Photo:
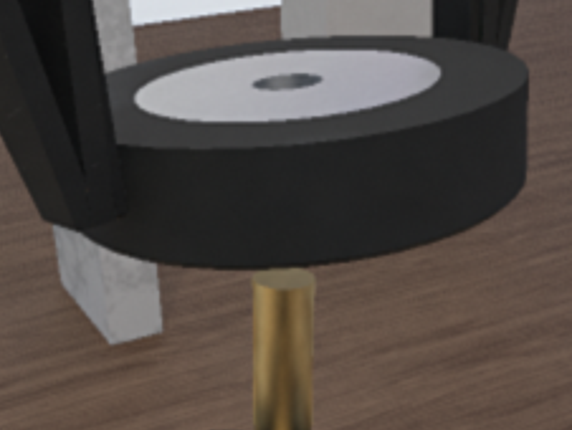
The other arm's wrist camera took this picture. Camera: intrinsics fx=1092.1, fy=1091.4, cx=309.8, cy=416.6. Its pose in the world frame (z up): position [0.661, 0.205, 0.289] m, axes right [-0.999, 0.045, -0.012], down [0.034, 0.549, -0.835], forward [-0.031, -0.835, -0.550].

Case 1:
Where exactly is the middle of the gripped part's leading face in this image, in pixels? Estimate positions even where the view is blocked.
(296, 188)

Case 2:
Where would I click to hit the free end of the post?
(283, 277)

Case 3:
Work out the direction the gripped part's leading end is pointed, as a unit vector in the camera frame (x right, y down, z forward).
[0.08, 0.87, 0.48]

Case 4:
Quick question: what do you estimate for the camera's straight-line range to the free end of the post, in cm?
12.1 cm

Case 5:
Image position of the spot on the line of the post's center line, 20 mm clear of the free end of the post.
(284, 91)

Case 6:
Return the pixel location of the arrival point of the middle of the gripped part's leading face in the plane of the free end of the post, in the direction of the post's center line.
(295, 283)

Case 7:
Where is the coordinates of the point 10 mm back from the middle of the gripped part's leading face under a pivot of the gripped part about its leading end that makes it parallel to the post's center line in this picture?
(297, 90)

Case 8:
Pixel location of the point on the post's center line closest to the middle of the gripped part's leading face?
(284, 184)

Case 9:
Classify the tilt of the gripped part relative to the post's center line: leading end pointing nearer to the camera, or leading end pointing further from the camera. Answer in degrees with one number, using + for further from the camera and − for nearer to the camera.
1

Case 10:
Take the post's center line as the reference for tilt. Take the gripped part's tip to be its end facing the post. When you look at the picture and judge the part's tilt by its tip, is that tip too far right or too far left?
The tip is too far right.

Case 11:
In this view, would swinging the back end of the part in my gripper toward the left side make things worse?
Yes

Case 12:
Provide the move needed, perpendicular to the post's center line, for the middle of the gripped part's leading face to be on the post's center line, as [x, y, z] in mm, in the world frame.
[1.3, -1.6, -0.1]

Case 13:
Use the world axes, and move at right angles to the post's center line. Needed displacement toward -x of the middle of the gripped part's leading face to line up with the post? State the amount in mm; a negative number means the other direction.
-1

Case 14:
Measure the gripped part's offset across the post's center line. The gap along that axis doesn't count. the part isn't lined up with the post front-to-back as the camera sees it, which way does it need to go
back, away from the camera

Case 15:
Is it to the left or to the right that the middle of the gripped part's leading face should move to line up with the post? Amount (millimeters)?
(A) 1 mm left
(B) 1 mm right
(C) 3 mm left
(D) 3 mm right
A

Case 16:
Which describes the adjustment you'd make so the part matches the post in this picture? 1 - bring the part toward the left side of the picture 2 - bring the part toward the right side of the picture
1

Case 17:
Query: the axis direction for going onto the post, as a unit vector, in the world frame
[0.03, 0.09, -1.00]

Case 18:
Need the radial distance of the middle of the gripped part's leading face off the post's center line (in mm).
2 mm
